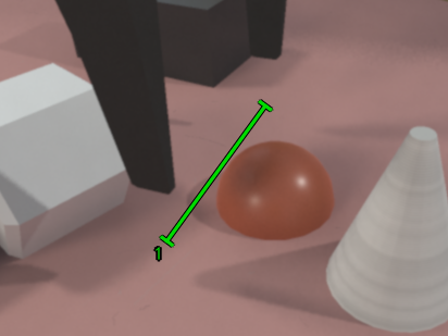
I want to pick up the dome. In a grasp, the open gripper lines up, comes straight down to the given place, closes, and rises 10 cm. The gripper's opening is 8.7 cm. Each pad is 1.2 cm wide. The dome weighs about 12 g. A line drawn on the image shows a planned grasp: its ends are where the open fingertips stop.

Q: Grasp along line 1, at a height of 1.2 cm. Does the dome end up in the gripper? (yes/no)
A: no
